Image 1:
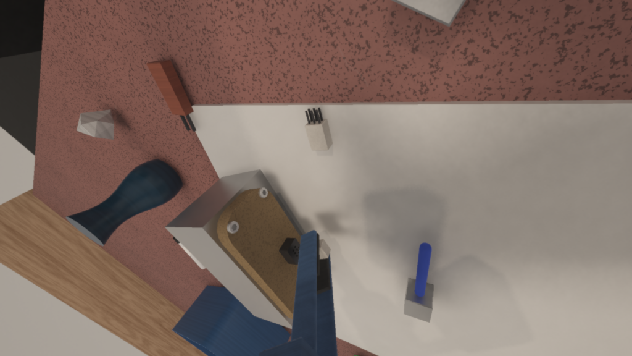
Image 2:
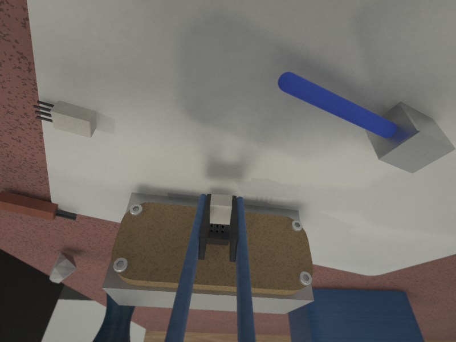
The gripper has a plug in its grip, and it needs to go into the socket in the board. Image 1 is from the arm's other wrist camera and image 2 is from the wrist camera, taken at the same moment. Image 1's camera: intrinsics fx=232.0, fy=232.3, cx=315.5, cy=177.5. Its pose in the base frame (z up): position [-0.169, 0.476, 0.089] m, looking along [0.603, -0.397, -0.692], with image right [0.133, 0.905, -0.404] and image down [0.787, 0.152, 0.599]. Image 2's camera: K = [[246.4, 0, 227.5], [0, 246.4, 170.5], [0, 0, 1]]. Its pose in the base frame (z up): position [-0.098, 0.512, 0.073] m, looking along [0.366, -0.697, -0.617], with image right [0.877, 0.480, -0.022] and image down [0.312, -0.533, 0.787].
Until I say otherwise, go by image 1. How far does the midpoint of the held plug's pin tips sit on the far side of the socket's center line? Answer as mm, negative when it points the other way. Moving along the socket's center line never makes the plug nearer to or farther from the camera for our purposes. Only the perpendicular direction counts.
0.6
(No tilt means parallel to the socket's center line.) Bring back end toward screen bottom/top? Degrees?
Toward screen bottom, 9.9°
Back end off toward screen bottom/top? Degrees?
Toward screen top, 9.9°
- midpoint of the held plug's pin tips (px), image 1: (300, 252)
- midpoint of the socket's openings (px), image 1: (296, 251)
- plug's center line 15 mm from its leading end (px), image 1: (320, 249)
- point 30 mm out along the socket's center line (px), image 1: (339, 255)
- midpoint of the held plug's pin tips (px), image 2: (219, 225)
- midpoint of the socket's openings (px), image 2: (217, 228)
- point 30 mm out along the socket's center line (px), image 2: (228, 193)
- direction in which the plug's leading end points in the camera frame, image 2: [-0.07, 0.72, 0.69]
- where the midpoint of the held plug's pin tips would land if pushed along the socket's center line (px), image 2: (218, 228)
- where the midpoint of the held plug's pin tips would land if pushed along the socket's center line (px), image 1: (296, 251)
